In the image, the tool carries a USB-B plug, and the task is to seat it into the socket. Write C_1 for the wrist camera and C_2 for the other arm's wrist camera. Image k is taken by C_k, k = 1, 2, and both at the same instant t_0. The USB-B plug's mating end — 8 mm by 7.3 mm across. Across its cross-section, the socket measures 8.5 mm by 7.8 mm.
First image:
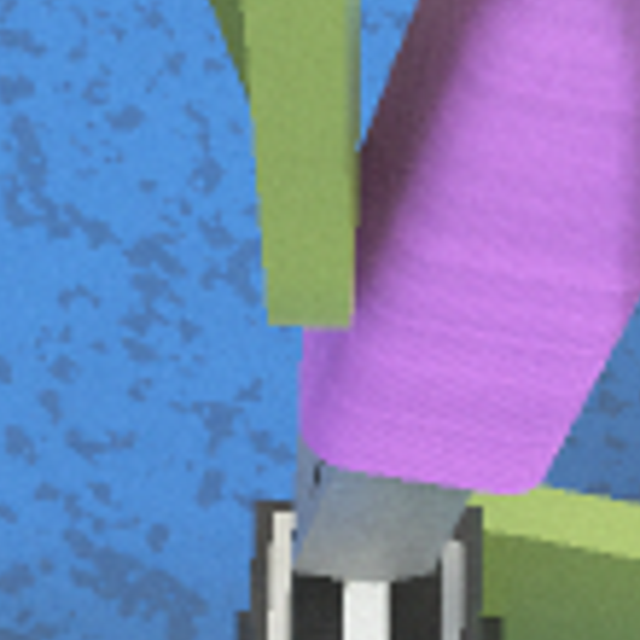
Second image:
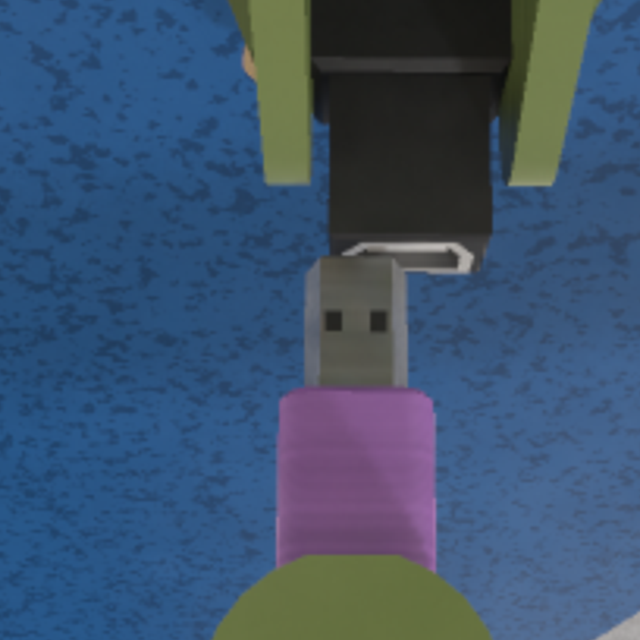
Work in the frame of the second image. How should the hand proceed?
Swing the USB-B plug's tail end 14.0 degrees away from the camera, pivoting on its tip. Shift the USB-B plug 4 mm right. Then slide it straight in.
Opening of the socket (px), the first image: (365, 601)
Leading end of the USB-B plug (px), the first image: (362, 517)
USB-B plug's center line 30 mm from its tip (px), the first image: (528, 155)
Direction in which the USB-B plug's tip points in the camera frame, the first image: [-0.27, 0.44, 0.86]
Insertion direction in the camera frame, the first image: [-0.02, 0.47, 0.88]
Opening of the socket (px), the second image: (407, 257)
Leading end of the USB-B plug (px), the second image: (355, 276)
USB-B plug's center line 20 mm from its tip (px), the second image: (355, 514)
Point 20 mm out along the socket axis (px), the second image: (406, 508)
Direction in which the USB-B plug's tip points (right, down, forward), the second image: [0.00, -0.92, 0.39]
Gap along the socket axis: 2 mm
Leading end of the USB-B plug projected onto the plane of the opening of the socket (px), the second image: (356, 257)
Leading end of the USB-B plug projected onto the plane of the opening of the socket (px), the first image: (362, 533)
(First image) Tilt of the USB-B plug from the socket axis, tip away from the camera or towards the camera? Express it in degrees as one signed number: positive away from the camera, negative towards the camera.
0.7
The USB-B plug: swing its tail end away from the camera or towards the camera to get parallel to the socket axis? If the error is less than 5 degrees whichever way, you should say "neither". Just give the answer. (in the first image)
neither
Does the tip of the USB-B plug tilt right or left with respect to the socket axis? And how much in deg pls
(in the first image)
Left, 14.0 degrees
